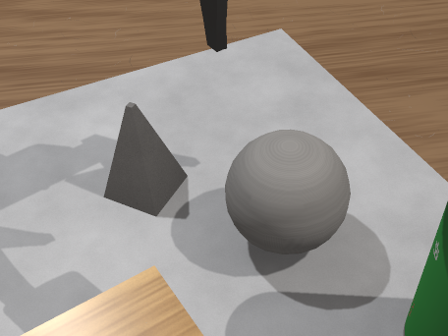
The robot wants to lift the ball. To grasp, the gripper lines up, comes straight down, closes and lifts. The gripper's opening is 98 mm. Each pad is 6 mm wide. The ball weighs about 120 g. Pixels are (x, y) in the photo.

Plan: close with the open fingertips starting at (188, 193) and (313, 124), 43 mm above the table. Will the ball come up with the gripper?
No.
